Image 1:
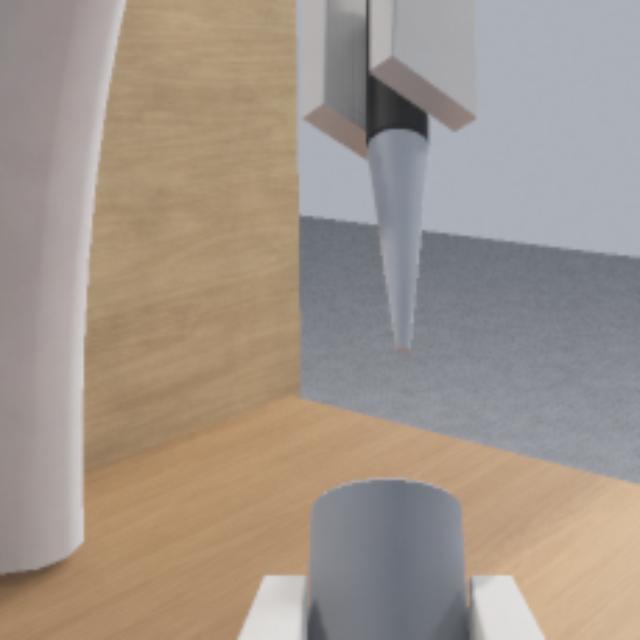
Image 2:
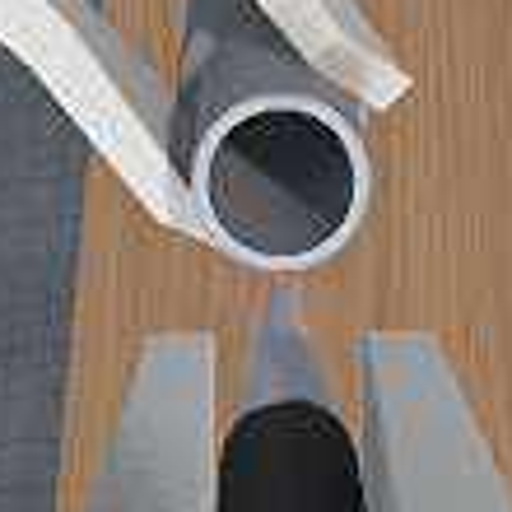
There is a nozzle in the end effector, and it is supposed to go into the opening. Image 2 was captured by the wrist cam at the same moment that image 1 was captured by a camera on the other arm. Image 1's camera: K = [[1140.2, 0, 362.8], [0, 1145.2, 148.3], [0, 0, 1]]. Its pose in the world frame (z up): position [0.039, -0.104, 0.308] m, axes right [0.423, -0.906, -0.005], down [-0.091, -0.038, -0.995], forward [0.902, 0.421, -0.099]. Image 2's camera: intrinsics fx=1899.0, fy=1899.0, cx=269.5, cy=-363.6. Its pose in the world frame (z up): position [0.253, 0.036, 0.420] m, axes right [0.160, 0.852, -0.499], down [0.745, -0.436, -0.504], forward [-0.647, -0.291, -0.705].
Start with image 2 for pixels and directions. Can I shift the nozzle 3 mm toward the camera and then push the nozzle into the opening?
Yes. It's already straight, so go ahead.

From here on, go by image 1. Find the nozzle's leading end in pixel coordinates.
[403, 349]

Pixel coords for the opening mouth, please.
[386, 509]

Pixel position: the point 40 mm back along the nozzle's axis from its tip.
[397, 135]

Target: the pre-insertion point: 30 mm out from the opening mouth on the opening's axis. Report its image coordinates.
[383, 306]

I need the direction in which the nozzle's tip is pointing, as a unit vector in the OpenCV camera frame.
[0.00, 0.76, -0.65]

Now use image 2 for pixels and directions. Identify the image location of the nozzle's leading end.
[279, 291]

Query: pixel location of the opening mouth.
[281, 182]

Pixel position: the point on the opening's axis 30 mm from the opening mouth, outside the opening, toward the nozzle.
[288, 280]

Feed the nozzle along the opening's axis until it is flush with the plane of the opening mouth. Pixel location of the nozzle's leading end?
[274, 212]

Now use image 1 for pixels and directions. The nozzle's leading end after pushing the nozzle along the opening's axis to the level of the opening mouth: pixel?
[407, 514]

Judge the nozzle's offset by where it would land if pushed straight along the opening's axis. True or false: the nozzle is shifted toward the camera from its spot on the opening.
False

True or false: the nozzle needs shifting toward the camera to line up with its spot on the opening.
True
